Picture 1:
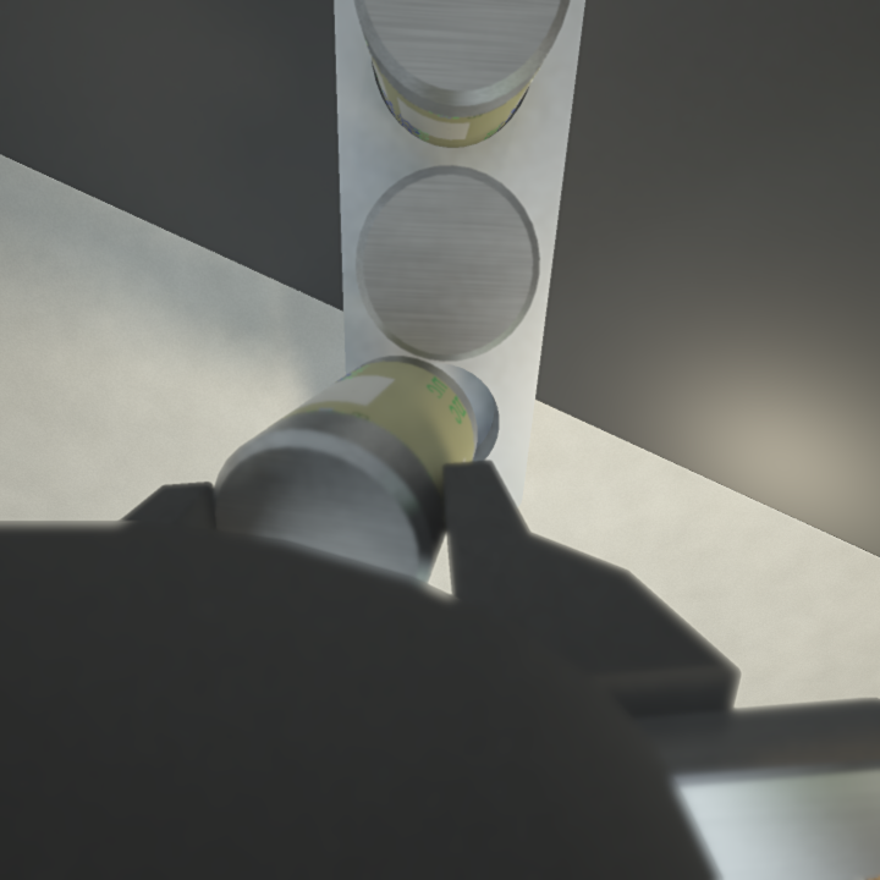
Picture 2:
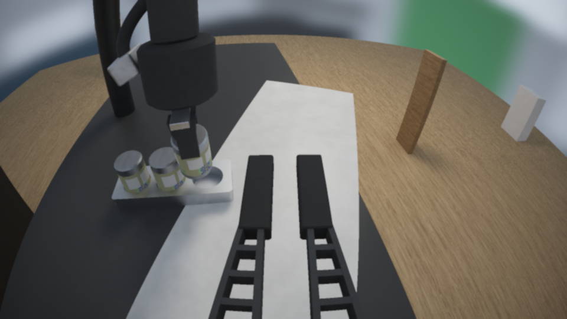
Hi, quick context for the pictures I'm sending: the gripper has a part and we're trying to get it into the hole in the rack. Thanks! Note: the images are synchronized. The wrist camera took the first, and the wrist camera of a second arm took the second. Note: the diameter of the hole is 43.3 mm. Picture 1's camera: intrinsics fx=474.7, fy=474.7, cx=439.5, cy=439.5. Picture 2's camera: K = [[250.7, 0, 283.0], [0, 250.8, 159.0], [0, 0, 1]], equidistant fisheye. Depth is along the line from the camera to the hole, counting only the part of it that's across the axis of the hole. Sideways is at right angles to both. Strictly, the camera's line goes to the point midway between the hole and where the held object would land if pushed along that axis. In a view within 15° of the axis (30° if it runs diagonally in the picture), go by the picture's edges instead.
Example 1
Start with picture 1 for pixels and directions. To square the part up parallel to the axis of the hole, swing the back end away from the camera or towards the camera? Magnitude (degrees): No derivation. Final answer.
Towards, 2°
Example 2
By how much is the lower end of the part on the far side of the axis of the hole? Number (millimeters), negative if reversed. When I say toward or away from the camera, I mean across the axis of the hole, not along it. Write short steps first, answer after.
Picture 1: leading end at (404, 427), hole at (436, 425)
Picture 2: leading end at (196, 166), hole at (207, 176)
Let g be the gap along the axis, d the offset away from picture 1's camera, and s the offset to the right in picture 1
s ≈ -9.8 mm
In picture 1 it looks 0.4 mm out along the axis: 0.35 g + 0.93 d + 0.08 s = 0.4
In picture 2 it looks 15.6 mm out along the axis: 0.73 g - 0.14 d + 0.67 s = 15.6
Solving: g = 28.5 mm, d = -9.5 mm
Answer: -9.5
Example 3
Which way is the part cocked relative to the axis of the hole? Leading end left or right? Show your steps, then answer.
Leading end at (404, 427)
50 mm back along its center line: (329, 525)
If it were straight, that would be at (389, 525)
The difference has a component of 61.9 px left
At about 5.48 px/mm, that's 61.9 / 5.48 = 11.3 mm
Its back end leans asin(11.3 / 50) = 13° that way, so its leading end points right
Answer: Right
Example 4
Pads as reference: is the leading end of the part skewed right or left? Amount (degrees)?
Right, 15°
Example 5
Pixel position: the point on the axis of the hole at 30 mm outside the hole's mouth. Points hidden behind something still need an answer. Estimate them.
(437, 462)
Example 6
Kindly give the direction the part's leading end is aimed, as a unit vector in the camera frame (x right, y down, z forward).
[0.21, -0.39, 0.90]
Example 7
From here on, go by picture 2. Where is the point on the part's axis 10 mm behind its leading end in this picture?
(195, 161)
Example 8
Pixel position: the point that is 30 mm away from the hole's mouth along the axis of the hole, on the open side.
(204, 159)
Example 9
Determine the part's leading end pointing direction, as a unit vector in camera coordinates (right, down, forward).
[-0.12, 0.60, 0.79]
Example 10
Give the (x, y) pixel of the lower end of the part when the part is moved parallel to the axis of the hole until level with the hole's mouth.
(200, 182)
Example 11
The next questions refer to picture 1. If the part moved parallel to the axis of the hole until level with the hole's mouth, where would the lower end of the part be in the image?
(409, 397)
